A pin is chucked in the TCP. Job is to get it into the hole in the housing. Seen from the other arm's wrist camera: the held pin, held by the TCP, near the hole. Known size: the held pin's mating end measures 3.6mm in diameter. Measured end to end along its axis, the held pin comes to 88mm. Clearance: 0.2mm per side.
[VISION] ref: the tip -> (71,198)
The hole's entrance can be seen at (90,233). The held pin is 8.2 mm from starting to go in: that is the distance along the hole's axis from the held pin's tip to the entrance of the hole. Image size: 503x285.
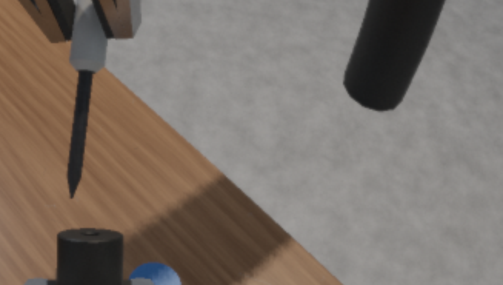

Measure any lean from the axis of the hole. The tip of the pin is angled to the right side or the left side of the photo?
It is angled to the left side.
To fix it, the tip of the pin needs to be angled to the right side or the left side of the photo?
It needs to be angled to the right side.
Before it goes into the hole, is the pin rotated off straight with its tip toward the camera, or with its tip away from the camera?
It's rotated with its tip toward the camera.
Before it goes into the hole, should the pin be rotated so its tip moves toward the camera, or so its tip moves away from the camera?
It should be rotated so its tip moves away from the camera.
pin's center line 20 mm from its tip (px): (80,117)
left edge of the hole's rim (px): (82,233)
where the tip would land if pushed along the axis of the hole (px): (71,231)
